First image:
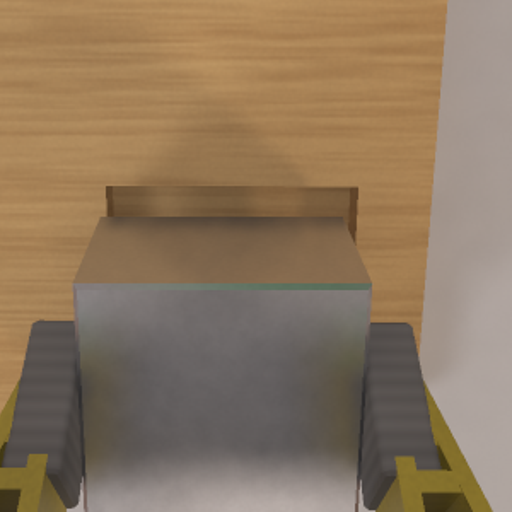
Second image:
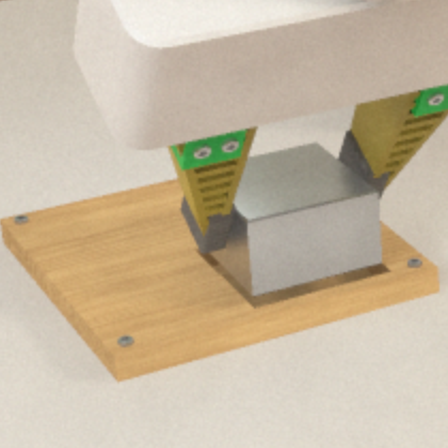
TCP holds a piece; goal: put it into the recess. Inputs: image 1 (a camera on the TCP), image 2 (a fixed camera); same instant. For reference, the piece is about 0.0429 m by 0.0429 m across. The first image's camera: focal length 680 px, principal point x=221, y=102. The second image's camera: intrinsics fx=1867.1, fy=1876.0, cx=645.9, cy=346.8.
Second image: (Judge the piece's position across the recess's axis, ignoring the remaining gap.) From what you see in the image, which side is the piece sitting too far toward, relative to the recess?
The left

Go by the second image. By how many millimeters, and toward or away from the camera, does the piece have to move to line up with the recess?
3 mm away from the camera.

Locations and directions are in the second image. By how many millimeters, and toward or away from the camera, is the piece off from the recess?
3 mm toward the camera.
